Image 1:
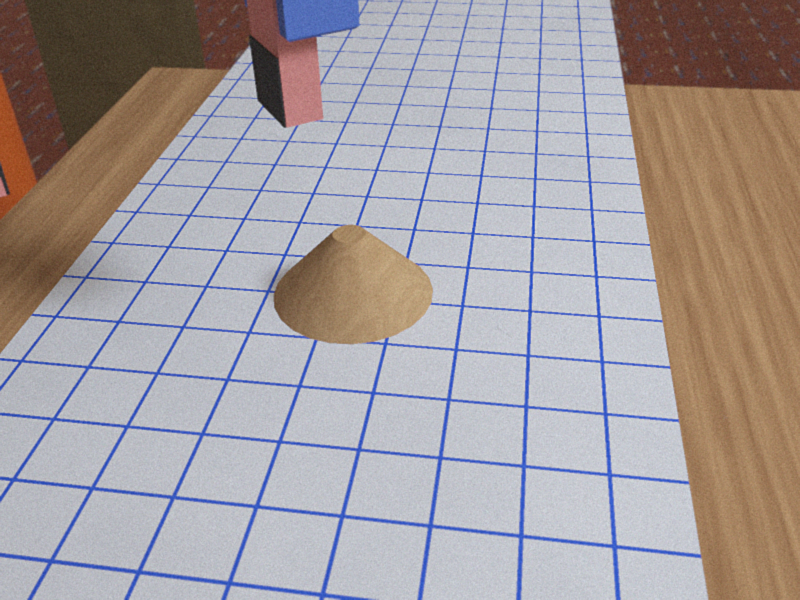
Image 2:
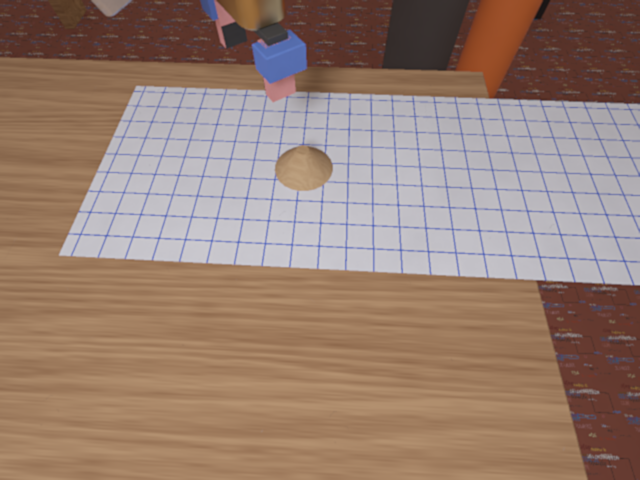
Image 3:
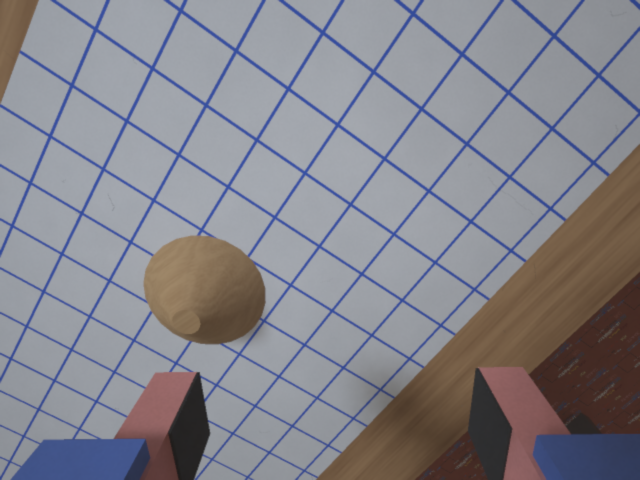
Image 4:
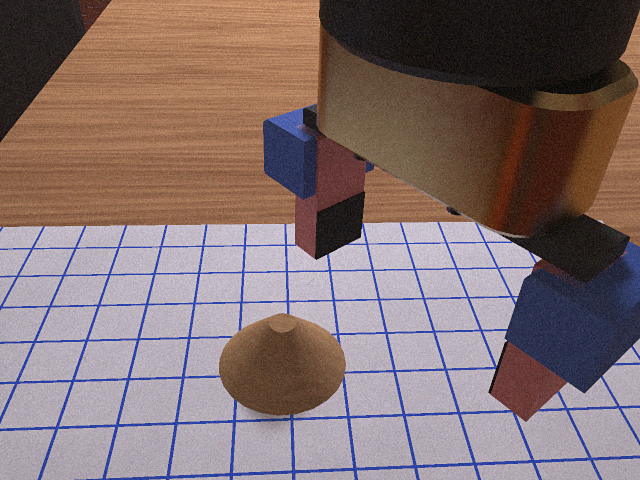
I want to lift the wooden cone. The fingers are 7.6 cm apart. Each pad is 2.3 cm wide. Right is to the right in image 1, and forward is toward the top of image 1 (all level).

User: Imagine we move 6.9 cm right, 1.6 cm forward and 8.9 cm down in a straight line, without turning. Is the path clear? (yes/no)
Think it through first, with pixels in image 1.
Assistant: Path of the gripper's tip: [145, 143] to [394, 340]
Height above the table: 8.2 cm to -0.7 cm
After 10.6 cm, a finger hits the table at [295, 383].
Answer: no
